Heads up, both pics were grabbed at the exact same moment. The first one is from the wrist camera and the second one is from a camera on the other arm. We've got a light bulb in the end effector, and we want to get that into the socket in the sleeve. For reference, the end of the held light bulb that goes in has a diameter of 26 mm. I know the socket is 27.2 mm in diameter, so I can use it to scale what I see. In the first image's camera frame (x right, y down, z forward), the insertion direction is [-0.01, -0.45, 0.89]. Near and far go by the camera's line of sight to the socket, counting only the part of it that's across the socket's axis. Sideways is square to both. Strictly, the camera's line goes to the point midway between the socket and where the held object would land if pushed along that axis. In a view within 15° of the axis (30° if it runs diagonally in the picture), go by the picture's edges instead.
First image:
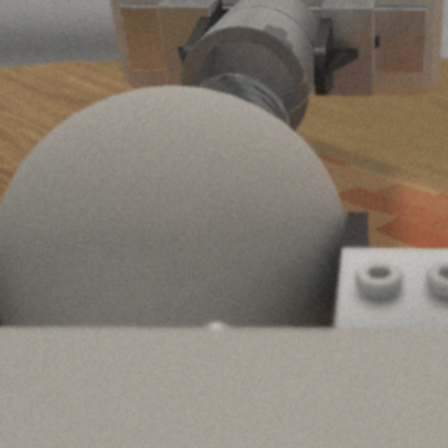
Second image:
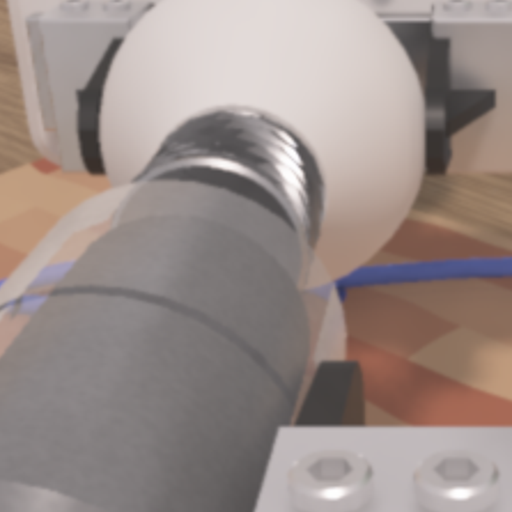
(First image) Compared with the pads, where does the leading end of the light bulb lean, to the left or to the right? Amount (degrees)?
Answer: 2° left
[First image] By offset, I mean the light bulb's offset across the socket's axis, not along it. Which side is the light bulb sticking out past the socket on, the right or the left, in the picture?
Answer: right
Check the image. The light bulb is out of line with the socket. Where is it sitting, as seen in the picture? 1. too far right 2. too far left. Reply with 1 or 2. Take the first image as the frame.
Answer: 1
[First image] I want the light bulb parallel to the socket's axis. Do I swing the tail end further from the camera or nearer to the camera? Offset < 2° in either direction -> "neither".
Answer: neither
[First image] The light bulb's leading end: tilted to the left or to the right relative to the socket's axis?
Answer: left
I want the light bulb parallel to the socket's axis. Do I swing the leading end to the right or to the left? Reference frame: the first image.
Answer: right
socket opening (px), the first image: [244, 91]
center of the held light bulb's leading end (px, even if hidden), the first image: [237, 123]
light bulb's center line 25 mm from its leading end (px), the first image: [218, 167]
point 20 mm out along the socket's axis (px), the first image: [230, 116]
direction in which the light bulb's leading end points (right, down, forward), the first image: [-0.04, -0.48, 0.88]
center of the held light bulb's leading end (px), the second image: [208, 255]
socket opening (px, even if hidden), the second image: [185, 332]
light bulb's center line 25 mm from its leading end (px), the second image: [238, 194]
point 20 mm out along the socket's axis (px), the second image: [221, 261]
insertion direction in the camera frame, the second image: [0.00, 0.44, -0.90]
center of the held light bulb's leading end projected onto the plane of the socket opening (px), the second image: [164, 337]
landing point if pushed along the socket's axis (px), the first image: [253, 93]
